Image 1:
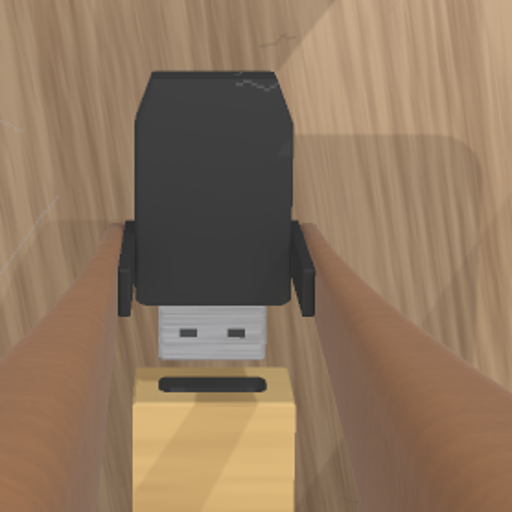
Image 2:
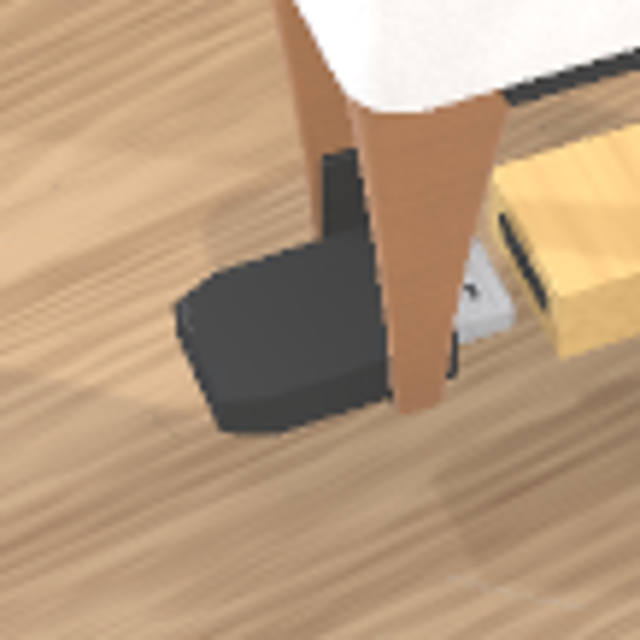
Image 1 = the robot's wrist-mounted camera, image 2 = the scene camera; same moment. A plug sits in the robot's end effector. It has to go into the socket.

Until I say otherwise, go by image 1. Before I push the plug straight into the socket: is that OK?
Yes. It's lined up and straight, so guide it straight in.

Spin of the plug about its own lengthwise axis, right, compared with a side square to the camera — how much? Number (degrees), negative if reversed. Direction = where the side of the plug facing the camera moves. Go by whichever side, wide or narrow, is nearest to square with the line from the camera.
2
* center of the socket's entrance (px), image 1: x=212, y=384
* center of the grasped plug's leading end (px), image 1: x=211, y=354
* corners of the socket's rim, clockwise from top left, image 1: x=158, y=376, x=265, y=376, x=268, y=392, x=158, y=392
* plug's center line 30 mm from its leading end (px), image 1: x=213, y=142
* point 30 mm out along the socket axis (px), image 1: x=213, y=175
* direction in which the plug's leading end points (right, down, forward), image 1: [0.00, 0.99, 0.16]
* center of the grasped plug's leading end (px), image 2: x=491, y=274
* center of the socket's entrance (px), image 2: x=524, y=263
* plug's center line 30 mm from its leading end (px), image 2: x=267, y=345
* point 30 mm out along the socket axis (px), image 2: x=300, y=333
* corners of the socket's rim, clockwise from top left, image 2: x=500, y=207, x=548, y=295, x=548, y=321, x=500, y=233
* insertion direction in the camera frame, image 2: [0.94, -0.22, 0.26]
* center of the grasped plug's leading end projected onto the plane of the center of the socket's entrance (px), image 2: x=524, y=264
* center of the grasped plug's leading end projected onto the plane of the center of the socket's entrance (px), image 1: x=211, y=384
